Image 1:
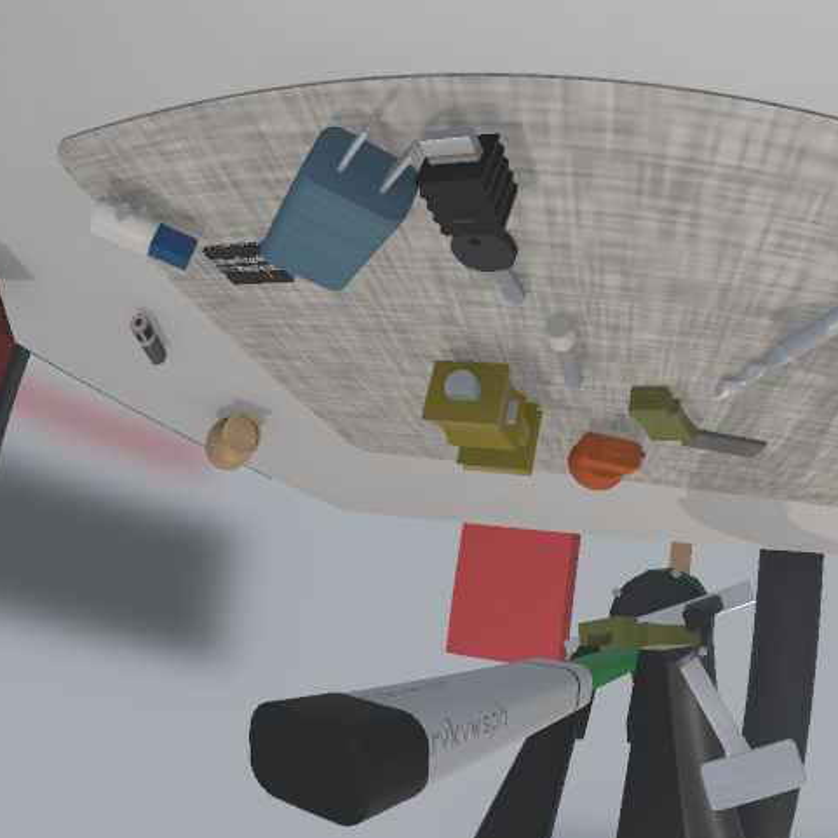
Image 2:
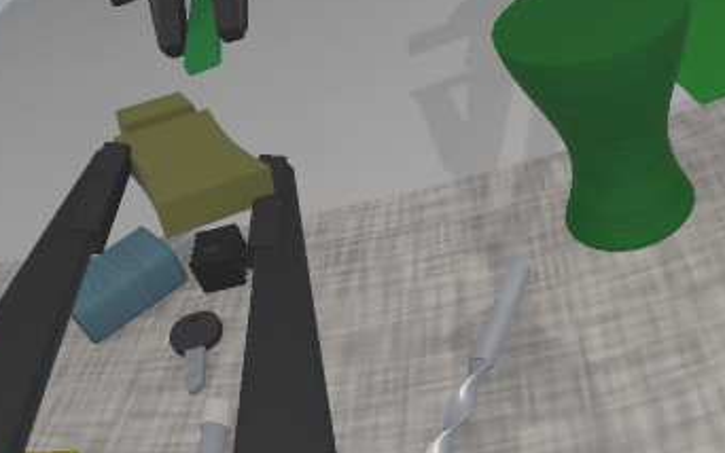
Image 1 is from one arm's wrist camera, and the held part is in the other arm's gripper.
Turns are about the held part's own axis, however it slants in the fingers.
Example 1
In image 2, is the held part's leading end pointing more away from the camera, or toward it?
Away

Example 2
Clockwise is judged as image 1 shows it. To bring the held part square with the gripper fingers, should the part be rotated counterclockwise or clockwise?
Counterclockwise

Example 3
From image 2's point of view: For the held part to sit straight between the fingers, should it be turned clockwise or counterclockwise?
Clockwise

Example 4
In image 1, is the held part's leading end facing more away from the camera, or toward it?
Toward

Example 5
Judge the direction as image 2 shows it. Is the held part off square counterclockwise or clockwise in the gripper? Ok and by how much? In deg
13° counterclockwise

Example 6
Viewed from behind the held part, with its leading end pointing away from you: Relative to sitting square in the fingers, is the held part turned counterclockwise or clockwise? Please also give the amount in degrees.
13° counterclockwise
